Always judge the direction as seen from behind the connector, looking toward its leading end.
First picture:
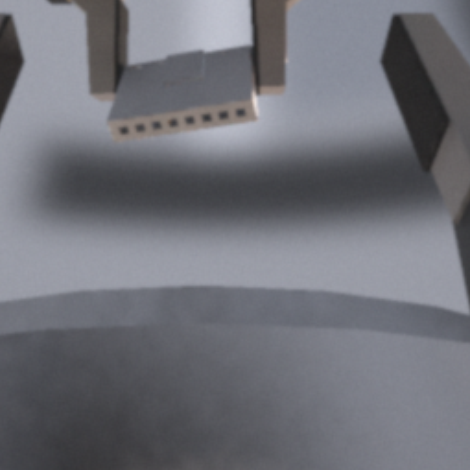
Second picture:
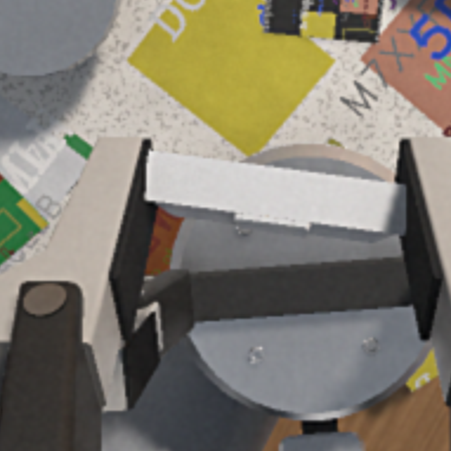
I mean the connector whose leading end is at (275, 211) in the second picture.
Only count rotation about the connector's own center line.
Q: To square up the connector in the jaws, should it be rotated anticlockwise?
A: yes

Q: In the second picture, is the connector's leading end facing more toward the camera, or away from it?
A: away

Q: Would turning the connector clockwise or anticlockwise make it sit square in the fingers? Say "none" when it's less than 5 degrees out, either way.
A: anticlockwise
